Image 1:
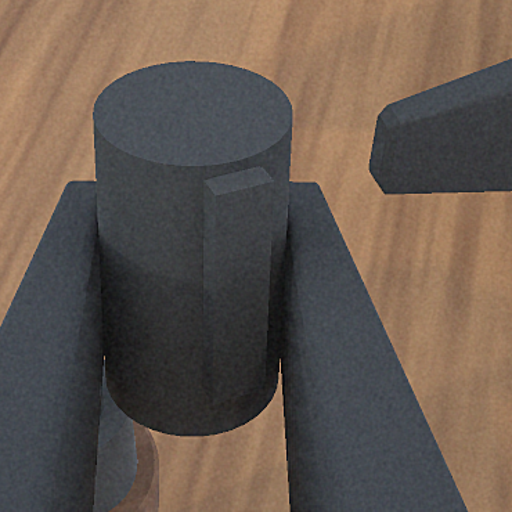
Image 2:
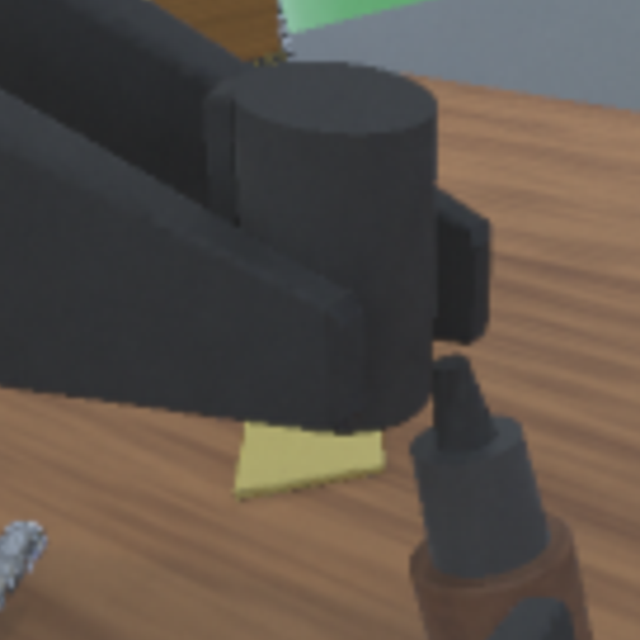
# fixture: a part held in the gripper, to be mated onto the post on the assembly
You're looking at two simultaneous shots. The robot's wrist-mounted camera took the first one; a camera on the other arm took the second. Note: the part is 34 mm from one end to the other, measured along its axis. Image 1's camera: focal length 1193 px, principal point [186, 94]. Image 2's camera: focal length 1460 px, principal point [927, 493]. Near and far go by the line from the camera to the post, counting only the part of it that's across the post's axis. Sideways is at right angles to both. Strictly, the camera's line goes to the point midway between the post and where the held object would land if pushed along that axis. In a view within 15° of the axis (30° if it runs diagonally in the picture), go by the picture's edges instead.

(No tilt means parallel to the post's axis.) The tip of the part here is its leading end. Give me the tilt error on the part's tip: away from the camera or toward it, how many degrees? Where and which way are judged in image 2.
Away from the camera, 9°
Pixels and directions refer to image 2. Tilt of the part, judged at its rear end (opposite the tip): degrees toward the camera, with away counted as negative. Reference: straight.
9°
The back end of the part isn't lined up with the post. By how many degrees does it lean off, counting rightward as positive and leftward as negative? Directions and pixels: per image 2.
+12°
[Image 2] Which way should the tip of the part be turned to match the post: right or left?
Right
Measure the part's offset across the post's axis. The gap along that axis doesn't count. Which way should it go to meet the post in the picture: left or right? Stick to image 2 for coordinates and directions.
Right
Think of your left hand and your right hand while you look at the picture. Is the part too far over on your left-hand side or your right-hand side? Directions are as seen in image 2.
It's too far over on the left-hand side.
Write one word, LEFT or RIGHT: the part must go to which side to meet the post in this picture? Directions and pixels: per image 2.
RIGHT
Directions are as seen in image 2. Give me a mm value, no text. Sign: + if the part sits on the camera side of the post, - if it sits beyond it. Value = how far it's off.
7.9
